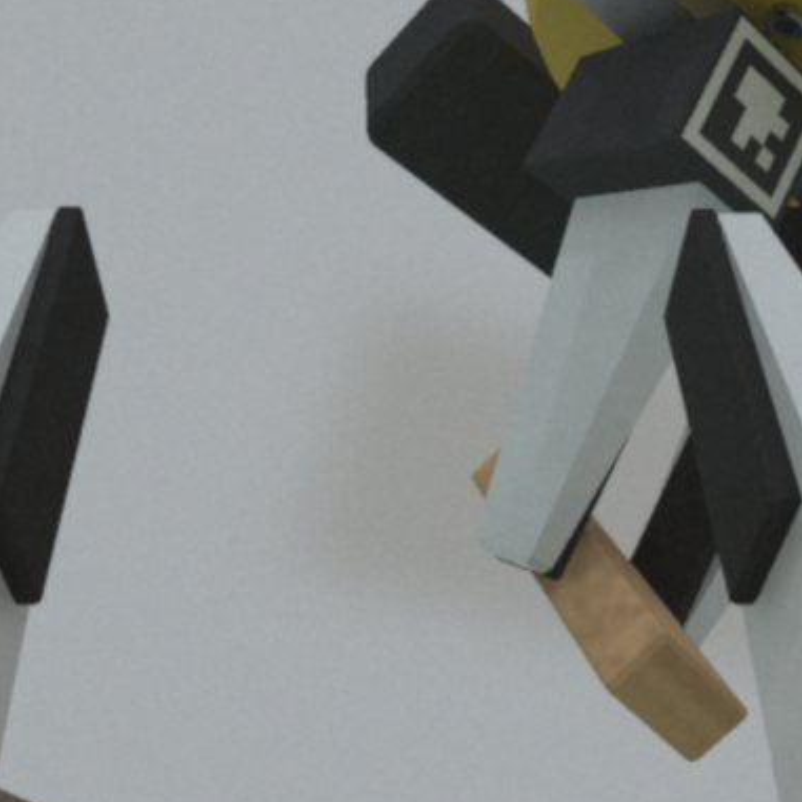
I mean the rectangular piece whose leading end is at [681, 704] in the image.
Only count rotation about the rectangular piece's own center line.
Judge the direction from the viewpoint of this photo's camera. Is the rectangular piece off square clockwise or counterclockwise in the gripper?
Clockwise
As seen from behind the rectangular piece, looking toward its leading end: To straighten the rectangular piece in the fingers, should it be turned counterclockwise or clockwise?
Clockwise
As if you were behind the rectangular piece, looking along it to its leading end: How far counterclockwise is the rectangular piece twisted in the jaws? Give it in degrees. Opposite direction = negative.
10
